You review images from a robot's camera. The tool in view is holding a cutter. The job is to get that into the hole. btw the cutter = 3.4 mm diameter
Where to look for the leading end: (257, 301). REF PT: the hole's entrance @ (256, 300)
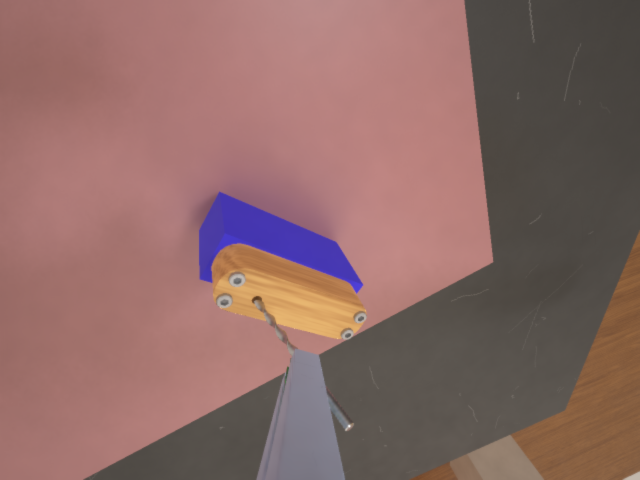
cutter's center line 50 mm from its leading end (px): (332, 403)
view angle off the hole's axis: 41°
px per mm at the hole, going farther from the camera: 1.9
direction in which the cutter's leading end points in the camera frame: [-0.58, -0.54, 0.60]
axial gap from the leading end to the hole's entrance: 0.8 mm
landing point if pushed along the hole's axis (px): (257, 300)
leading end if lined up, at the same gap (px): (257, 301)
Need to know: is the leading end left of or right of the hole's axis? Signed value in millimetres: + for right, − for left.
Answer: +0.1
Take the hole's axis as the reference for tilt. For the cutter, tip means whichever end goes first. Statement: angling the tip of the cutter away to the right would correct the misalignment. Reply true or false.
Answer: true
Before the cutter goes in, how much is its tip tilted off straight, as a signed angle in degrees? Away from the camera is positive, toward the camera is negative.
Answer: -10°
